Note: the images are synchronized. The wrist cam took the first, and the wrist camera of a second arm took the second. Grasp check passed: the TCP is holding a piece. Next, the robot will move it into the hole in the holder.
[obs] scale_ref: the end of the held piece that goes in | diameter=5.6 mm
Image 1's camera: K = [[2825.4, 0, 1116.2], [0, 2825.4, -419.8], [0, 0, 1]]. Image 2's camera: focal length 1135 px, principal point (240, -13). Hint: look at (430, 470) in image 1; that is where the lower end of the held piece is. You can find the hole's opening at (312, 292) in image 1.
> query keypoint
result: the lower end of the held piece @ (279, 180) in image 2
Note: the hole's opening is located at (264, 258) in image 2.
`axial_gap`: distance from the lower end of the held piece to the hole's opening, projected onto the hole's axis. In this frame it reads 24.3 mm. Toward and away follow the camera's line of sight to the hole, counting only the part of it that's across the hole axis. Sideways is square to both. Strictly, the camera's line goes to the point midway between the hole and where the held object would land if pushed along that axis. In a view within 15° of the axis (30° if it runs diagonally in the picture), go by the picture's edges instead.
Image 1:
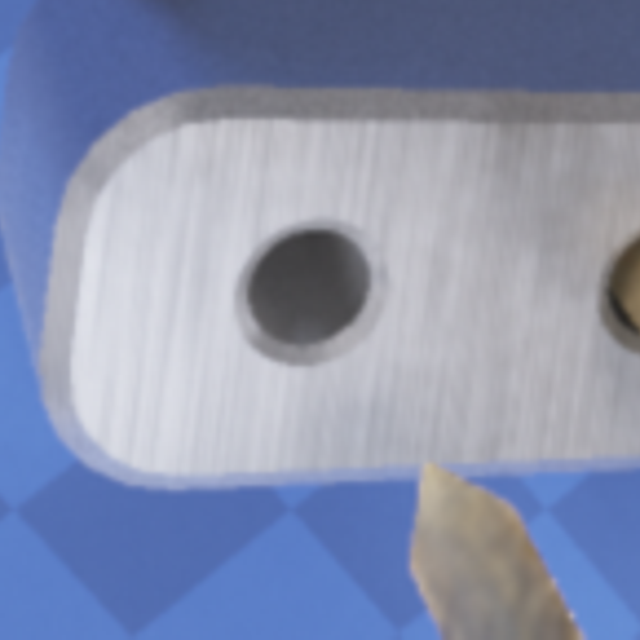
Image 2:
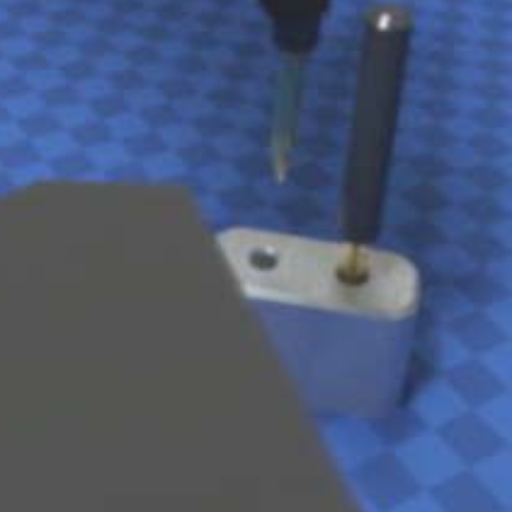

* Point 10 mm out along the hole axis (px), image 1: (345, 357)
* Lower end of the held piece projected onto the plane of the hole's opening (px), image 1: (340, 299)
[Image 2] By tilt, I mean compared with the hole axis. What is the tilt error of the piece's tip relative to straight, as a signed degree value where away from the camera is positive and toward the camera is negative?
+2°
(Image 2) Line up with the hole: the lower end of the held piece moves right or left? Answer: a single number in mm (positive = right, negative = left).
-1.6
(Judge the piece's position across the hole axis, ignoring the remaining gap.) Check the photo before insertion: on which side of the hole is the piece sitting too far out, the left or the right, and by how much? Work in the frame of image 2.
The right, 1.6 mm
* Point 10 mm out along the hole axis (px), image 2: (267, 226)
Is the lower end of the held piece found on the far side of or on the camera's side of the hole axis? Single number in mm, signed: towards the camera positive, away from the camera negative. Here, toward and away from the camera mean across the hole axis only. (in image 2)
0.6
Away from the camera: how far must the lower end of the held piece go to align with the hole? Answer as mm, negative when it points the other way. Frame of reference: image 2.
0.6
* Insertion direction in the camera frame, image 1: [-0.43, -0.13, 0.89]
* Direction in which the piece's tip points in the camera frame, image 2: [-0.07, 0.87, 0.49]
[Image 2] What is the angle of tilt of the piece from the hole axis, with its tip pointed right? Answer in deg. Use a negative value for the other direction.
0
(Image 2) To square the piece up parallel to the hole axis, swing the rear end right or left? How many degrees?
0°
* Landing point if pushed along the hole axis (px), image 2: (271, 260)
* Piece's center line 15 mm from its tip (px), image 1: (501, 616)
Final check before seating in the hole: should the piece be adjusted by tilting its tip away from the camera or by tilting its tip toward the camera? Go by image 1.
It should be adjusted by tilting its tip 2° away from the camera.
